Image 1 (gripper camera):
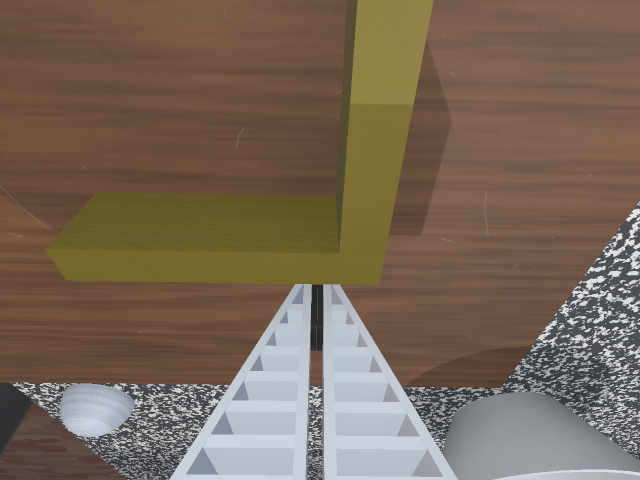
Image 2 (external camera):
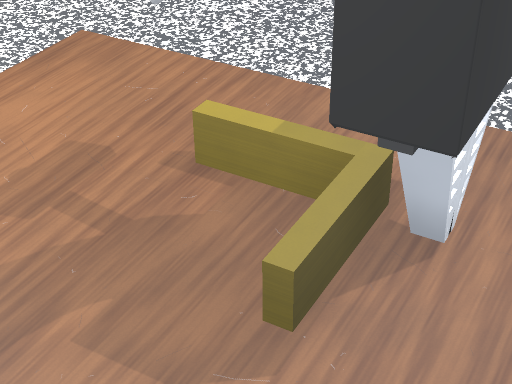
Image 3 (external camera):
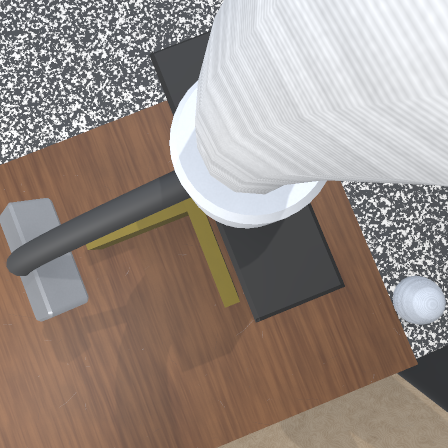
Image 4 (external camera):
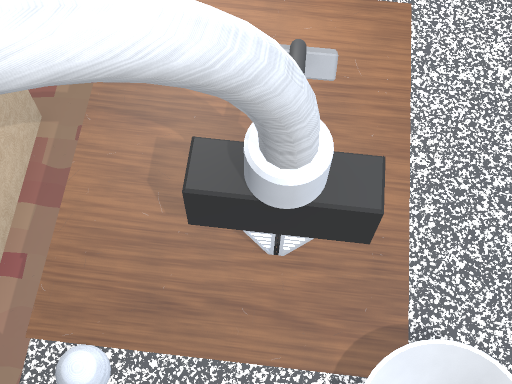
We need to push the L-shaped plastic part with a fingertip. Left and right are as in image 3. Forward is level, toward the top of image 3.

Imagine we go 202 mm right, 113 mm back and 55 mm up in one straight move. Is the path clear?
Yes.
